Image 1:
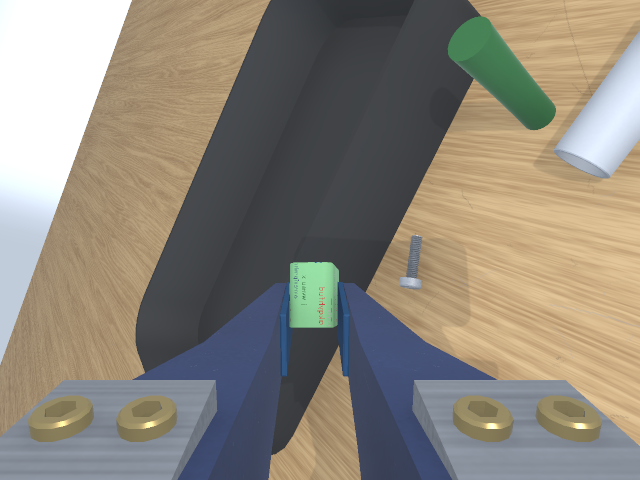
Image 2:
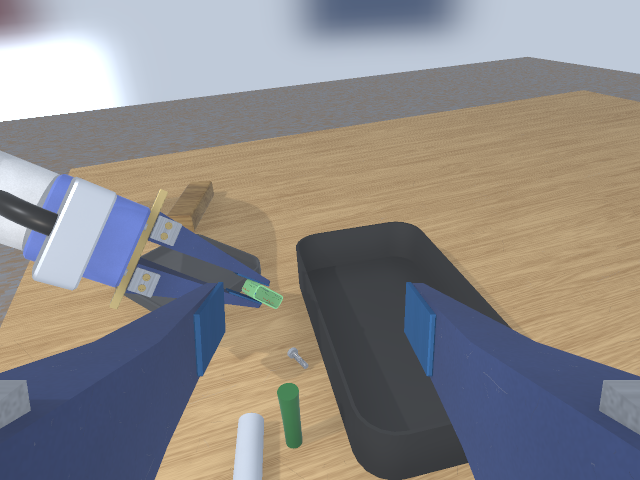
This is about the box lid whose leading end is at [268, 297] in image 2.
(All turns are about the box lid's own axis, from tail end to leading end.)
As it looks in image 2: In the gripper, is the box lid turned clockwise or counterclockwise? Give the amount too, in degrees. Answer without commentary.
Clockwise, 7°
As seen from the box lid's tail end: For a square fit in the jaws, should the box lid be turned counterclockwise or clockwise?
Clockwise
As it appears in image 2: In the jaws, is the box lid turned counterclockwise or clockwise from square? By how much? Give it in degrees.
Clockwise, 7°
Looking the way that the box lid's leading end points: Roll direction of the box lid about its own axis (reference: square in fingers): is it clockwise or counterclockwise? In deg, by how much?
Counterclockwise, 7°
